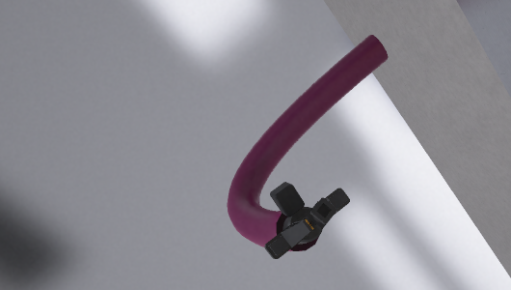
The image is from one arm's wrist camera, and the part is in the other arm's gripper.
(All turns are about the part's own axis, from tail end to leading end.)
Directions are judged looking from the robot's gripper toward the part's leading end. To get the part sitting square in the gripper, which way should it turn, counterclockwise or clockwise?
counterclockwise

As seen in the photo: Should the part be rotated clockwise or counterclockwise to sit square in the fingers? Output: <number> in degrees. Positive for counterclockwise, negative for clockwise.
-13

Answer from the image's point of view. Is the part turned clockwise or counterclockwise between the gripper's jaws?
counterclockwise

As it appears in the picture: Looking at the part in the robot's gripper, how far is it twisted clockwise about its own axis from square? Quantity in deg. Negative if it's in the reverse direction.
-13
